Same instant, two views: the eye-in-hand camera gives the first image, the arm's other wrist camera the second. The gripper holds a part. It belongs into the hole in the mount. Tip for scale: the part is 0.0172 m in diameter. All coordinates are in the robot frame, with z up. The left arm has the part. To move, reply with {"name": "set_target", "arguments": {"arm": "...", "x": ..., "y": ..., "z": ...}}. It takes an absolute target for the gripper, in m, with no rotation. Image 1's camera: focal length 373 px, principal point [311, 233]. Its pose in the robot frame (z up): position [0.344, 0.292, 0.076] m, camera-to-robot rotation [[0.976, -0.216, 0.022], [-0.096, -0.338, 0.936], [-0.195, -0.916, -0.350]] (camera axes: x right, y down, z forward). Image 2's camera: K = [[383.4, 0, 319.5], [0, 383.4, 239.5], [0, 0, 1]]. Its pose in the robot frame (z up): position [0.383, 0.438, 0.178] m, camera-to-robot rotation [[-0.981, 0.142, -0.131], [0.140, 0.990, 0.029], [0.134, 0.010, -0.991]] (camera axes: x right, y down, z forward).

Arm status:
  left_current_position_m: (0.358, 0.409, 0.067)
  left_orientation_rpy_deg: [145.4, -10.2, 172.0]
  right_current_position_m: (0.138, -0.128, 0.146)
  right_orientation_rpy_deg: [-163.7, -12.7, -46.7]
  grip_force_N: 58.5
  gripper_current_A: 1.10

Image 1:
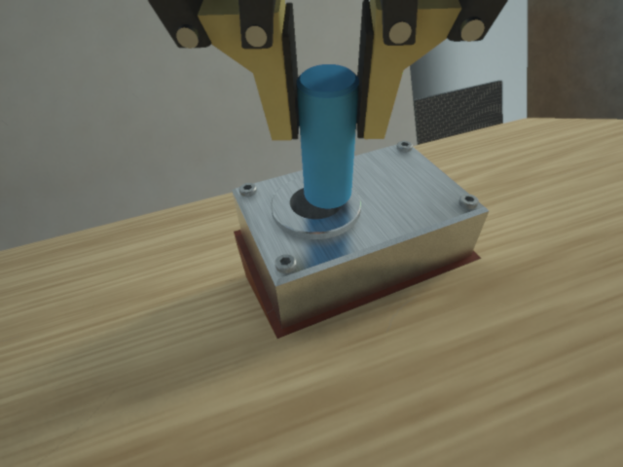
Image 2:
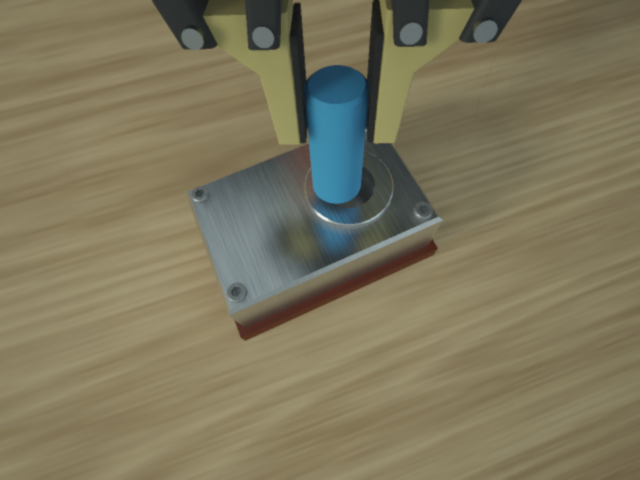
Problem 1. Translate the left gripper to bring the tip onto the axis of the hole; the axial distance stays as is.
{"name": "set_target", "arguments": {"arm": "left", "x": 0.353, "y": 0.408, "z": 0.067}}
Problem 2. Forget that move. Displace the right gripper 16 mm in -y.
{"name": "set_target", "arguments": {"arm": "right", "x": 0.138, "y": -0.144, "z": 0.146}}
